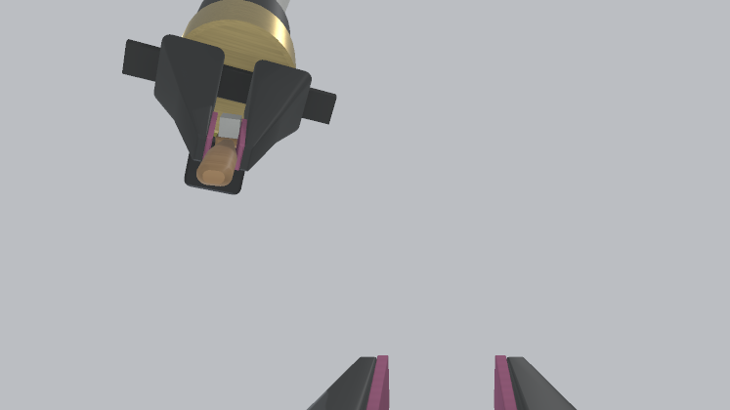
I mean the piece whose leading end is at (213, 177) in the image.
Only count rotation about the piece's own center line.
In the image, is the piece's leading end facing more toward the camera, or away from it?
toward

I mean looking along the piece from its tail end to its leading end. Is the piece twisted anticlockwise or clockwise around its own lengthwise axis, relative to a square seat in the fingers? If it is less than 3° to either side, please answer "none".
clockwise
